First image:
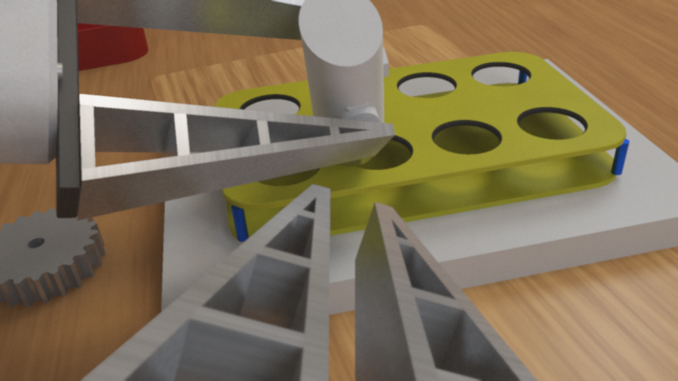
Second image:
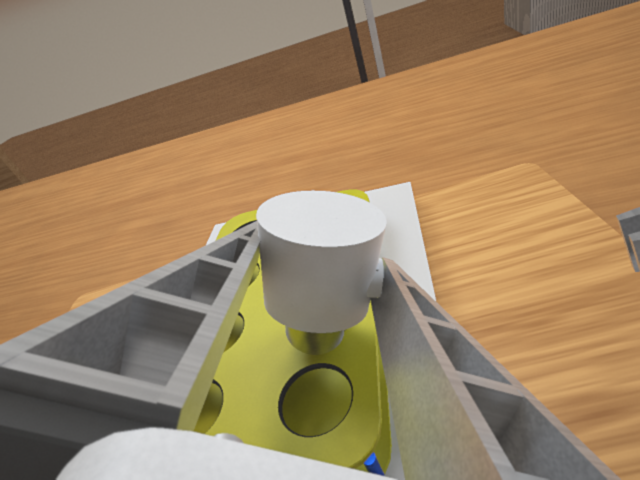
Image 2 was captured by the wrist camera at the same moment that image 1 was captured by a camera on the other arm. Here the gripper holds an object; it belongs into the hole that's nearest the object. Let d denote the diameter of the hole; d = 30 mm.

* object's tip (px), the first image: (350,143)
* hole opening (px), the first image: (377,150)
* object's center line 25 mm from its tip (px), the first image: (347,105)
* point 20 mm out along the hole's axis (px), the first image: (376,111)
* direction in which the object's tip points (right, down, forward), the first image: [0.06, 0.56, 0.82]
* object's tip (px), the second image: (314,329)
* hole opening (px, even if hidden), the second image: (321,316)
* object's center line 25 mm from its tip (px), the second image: (316,295)
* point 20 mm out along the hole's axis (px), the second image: (309,288)
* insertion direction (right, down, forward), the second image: [0.29, 0.76, 0.58]
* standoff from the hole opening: 5.3 mm
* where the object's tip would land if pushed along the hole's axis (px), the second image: (318,337)
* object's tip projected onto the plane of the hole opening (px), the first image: (351,153)
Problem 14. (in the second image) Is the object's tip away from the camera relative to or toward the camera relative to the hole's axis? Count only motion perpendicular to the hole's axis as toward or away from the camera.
toward
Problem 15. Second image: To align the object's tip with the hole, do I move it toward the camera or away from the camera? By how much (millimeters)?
10.8 mm away
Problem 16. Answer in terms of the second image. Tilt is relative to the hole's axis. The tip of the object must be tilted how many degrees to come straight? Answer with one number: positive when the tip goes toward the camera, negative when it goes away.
+13°
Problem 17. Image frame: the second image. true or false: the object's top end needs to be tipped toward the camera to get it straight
false
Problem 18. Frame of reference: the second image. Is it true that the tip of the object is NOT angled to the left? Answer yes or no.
no
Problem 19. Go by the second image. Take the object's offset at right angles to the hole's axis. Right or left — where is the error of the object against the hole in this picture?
Left
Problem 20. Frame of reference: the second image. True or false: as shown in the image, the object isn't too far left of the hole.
False
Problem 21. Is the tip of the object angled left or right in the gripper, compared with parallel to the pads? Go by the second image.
right
